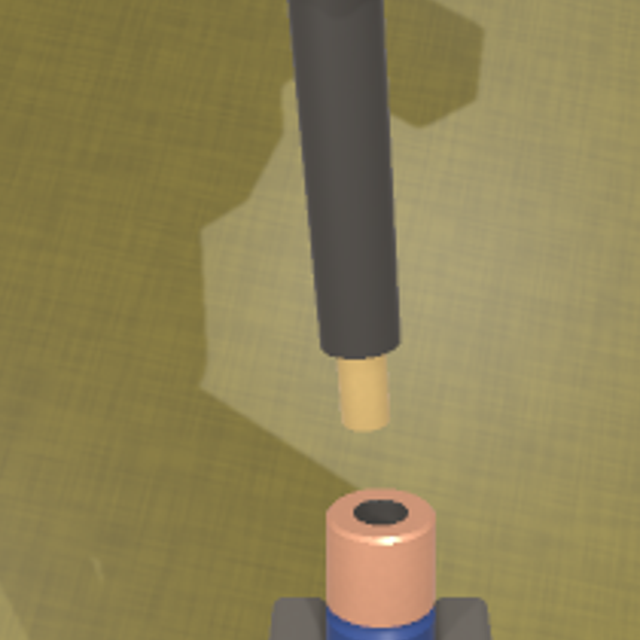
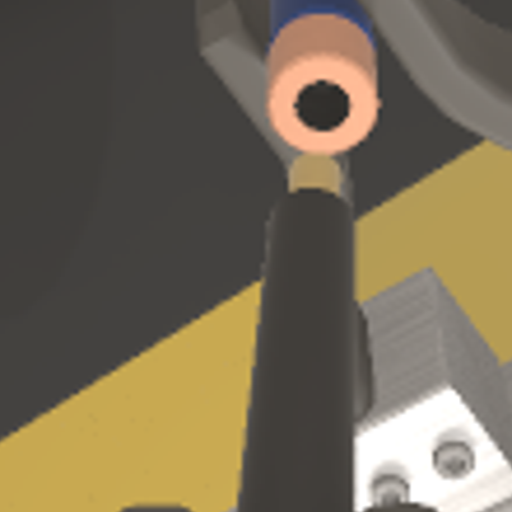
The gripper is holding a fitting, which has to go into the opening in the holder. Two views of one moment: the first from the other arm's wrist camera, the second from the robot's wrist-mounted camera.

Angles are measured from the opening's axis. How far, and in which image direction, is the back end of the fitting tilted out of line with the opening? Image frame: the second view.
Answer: 2° to the left
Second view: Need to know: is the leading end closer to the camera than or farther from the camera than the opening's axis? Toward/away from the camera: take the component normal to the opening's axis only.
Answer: farther
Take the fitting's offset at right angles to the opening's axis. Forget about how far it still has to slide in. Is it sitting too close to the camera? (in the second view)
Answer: No
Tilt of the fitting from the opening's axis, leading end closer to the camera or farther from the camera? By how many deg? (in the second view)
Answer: closer, 4°
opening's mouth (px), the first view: (380, 512)
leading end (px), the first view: (366, 420)
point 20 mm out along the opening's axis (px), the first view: (381, 309)
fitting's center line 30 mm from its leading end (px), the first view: (343, 105)
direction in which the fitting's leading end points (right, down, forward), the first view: [0.07, 0.98, 0.21]
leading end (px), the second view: (315, 172)
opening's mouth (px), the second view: (322, 106)
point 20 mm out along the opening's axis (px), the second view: (324, 221)
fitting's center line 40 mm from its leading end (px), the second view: (297, 501)
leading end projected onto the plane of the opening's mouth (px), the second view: (314, 120)
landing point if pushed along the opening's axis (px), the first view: (366, 516)
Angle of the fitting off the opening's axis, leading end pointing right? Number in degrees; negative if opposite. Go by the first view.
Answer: 4
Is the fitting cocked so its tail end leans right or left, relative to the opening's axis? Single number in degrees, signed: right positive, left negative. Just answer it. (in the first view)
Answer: -4
